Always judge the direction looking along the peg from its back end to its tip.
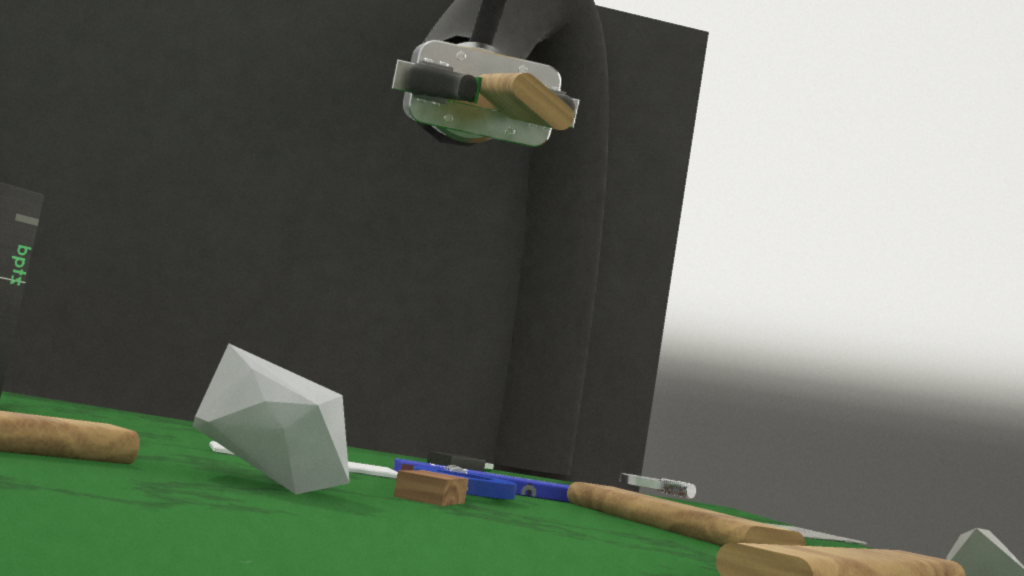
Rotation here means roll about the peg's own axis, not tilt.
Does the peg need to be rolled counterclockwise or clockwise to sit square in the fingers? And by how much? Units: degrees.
clockwise, 28°
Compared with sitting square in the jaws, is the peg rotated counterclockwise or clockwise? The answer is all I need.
counterclockwise
